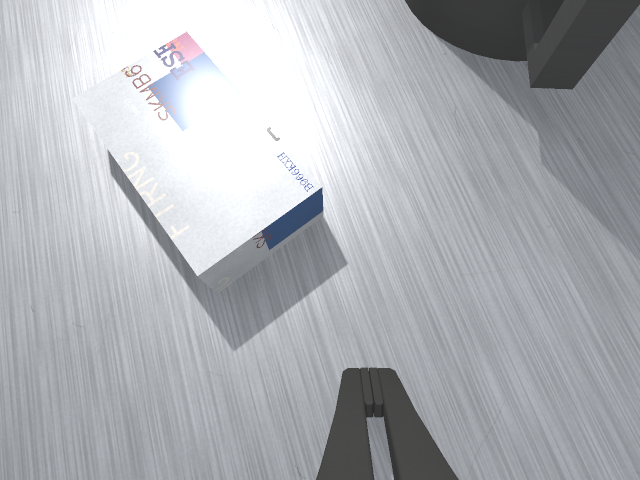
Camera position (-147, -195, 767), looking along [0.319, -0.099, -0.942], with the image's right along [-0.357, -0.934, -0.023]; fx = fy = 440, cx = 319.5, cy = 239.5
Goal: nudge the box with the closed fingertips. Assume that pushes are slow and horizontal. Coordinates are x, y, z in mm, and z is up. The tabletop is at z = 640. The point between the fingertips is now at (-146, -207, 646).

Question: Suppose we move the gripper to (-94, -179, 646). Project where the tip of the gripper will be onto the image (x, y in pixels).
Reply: (213, 235)

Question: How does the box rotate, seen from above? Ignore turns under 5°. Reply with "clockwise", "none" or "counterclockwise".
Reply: clockwise
